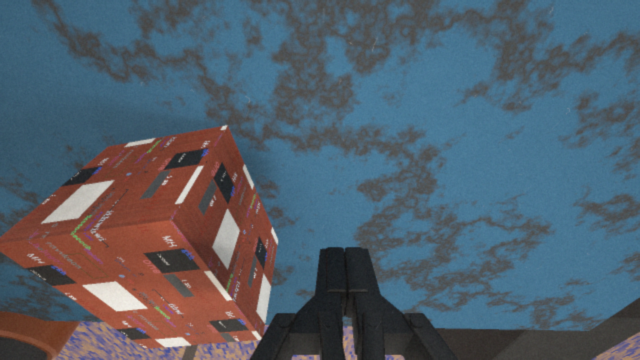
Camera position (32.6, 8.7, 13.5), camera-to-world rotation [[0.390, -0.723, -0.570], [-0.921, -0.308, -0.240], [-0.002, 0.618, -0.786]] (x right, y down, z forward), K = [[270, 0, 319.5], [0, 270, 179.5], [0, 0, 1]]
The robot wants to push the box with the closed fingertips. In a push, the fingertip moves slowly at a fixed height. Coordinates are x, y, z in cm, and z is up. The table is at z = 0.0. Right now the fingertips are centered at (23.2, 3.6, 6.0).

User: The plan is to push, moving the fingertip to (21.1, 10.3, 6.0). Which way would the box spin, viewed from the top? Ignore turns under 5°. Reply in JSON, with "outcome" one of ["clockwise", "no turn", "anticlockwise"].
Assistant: {"outcome": "anticlockwise"}
